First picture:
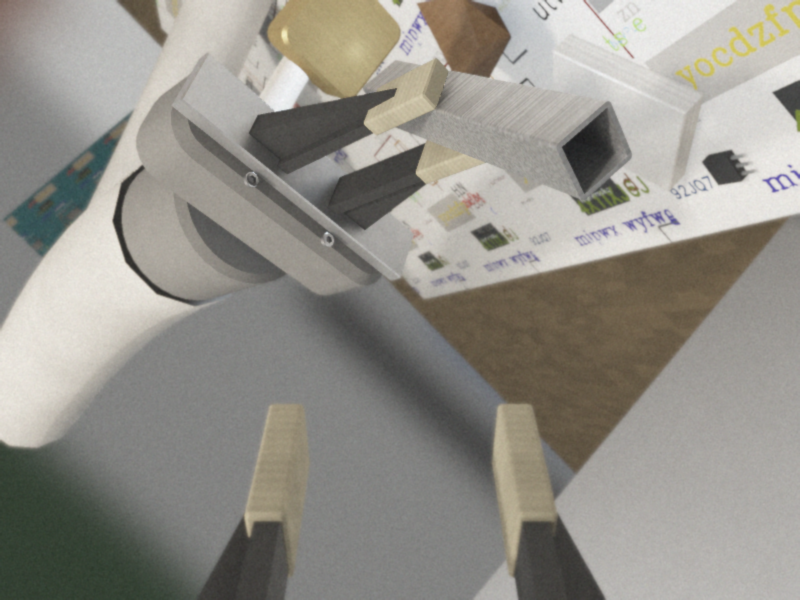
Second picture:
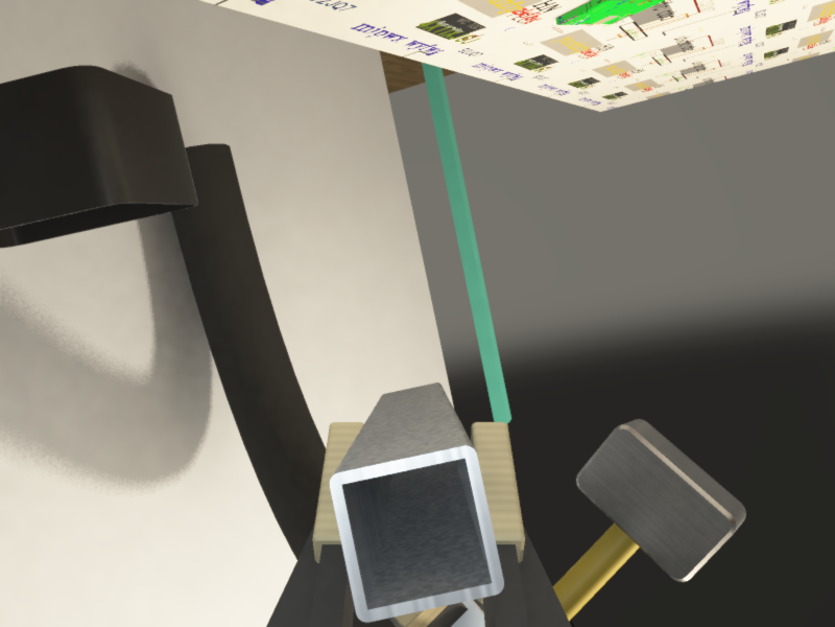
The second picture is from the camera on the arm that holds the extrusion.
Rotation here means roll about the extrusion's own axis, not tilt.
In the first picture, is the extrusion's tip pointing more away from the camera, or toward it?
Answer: toward
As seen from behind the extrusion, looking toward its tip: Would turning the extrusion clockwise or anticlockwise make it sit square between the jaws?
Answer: clockwise
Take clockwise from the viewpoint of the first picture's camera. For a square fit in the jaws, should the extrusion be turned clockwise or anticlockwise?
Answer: anticlockwise
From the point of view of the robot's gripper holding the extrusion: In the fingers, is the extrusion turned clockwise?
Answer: no
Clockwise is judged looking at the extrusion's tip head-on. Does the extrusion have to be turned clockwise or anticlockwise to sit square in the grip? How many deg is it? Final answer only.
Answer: anticlockwise, 12 degrees
